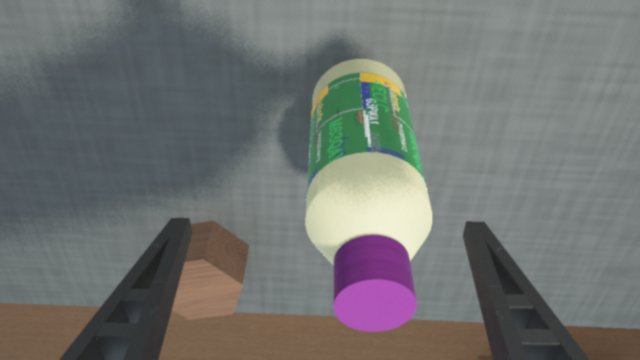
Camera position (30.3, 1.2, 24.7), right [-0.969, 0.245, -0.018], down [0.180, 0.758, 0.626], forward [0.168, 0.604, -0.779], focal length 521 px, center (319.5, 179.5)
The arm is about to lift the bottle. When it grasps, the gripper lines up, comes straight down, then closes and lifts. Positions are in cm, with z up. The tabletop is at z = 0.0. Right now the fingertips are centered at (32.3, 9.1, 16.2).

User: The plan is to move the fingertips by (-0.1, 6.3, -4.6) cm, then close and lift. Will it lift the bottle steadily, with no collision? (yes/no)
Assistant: yes

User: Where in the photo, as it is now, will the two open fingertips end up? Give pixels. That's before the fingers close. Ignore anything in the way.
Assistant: (287, 259) and (454, 261)

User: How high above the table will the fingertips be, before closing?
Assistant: 11.6 cm

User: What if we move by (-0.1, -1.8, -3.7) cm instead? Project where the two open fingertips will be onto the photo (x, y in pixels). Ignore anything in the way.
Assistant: (196, 75) and (433, 77)
